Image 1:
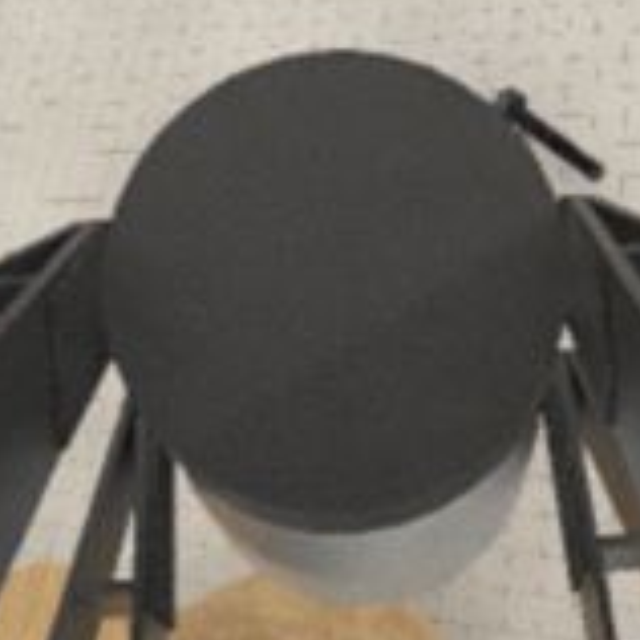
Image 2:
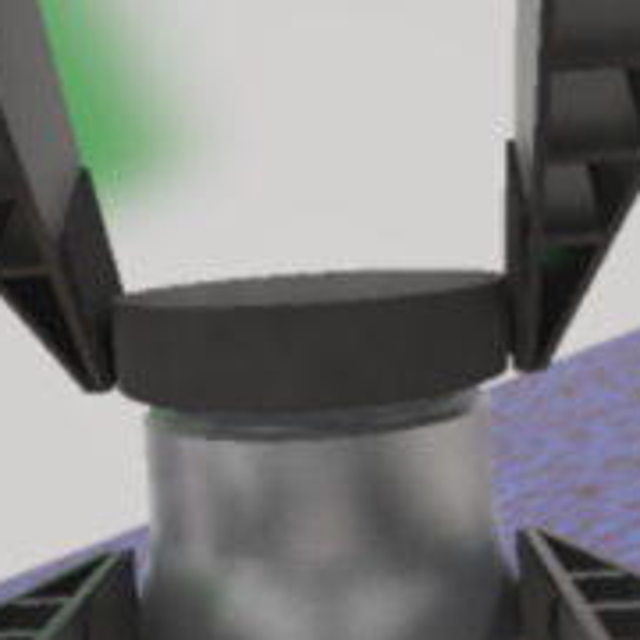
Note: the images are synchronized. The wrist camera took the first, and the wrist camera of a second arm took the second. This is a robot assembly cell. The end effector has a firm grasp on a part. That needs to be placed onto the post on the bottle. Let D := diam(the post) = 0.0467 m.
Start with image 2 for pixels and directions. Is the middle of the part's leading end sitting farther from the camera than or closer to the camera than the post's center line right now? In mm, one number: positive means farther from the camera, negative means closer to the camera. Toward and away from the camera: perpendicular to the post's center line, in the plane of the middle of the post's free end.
0.0
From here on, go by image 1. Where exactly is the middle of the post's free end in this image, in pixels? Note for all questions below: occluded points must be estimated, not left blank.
(341, 300)
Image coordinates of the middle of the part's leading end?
(339, 292)
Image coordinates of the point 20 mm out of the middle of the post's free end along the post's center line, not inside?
(330, 240)
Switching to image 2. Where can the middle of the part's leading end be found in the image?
(314, 374)
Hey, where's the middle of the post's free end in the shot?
(315, 396)
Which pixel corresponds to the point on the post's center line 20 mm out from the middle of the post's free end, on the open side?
(306, 249)
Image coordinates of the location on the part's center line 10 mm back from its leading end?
(309, 301)
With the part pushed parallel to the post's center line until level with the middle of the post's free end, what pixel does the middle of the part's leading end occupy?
(315, 396)
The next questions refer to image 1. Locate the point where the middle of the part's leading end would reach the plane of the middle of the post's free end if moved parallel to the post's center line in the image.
(341, 300)
